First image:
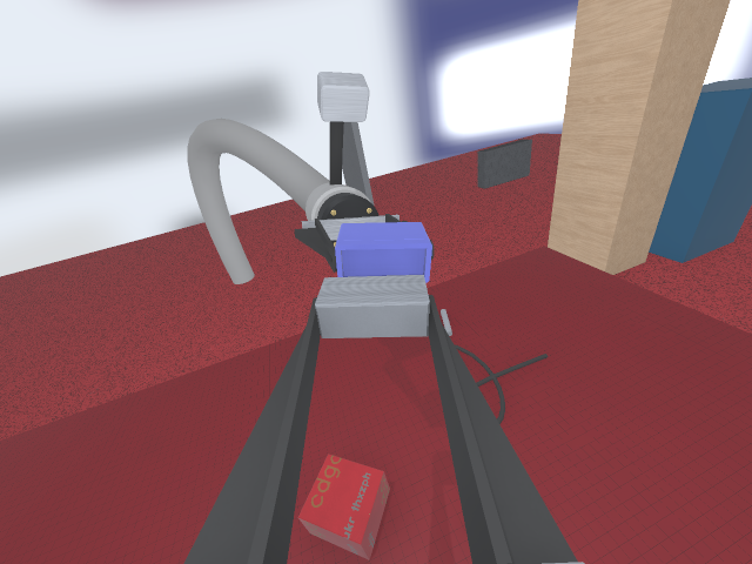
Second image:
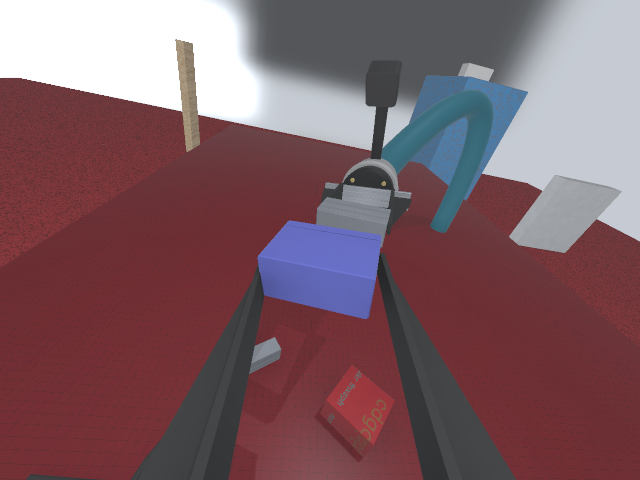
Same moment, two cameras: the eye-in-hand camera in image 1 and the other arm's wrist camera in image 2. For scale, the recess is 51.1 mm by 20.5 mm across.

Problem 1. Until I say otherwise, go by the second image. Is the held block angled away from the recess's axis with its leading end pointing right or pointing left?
left
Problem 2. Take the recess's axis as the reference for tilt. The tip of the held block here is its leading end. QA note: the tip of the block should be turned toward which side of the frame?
Right
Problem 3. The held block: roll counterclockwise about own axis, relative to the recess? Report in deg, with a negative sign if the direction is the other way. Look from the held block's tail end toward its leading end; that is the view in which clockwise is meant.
+2
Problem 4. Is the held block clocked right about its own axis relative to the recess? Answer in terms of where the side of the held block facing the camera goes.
yes
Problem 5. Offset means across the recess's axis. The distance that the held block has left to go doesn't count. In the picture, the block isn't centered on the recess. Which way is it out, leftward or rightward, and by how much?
Rightward, 6 mm
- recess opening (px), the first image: [383, 264]
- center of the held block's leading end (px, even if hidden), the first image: [375, 291]
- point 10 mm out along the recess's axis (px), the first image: [384, 272]
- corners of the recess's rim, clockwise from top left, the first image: [340, 250], [426, 248], [424, 278], [343, 280]
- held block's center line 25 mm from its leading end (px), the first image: [372, 321]
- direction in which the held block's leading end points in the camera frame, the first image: [0.02, -0.51, 0.86]
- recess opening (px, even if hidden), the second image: [331, 246]
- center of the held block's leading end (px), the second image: [349, 228]
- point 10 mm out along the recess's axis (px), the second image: [335, 238]
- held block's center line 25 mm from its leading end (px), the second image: [356, 214]
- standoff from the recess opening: 28 mm
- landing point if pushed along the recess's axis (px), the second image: [340, 249]
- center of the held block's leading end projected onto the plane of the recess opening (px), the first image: [374, 266]
